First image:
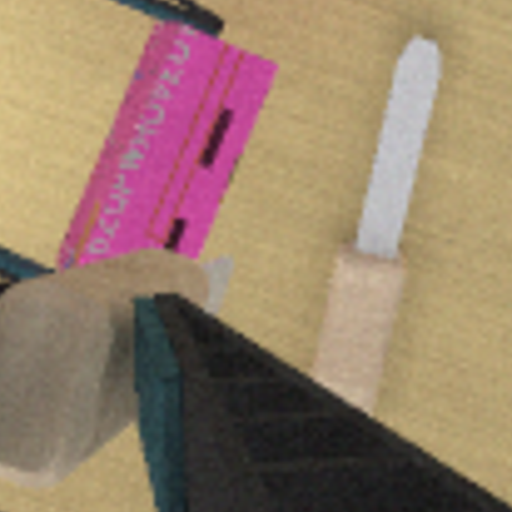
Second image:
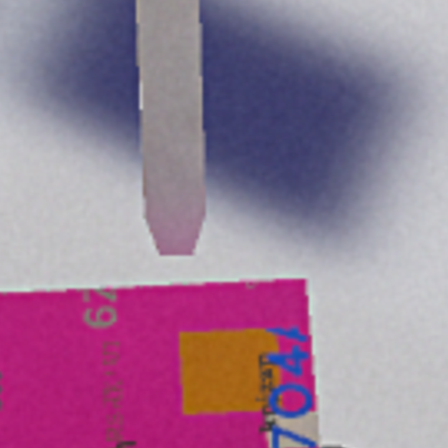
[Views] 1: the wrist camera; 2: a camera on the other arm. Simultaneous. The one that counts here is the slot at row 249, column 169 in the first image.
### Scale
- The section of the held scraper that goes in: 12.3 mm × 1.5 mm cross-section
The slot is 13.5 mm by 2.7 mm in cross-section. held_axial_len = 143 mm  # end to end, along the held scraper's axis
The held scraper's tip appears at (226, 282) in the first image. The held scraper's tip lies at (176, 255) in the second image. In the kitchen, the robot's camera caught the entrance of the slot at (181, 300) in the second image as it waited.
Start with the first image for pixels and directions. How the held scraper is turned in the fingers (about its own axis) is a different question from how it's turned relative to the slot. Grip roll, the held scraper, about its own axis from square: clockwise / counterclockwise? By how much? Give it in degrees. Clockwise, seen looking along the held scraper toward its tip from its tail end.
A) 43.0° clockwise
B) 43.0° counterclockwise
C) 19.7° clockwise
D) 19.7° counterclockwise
C
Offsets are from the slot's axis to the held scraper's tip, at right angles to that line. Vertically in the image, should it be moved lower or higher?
Higher
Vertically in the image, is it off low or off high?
Low
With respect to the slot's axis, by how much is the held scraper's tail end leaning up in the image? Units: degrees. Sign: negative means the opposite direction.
6.1
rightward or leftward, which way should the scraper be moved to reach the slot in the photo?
leftward
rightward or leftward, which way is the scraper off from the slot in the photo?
rightward
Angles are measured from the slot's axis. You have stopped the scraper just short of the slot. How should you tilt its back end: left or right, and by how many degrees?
Right, 15.5°
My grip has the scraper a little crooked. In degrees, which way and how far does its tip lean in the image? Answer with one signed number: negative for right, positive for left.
-15.5°
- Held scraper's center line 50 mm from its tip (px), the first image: (183, 305)
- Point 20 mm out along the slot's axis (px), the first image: (178, 266)
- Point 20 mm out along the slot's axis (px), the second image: (174, 197)
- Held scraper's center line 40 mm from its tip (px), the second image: (169, 51)
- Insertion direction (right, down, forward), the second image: [0.06, 0.98, -0.17]
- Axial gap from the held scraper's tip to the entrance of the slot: 11.3 mm
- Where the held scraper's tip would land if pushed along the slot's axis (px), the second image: (179, 310)
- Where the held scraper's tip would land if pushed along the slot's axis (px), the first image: (220, 272)
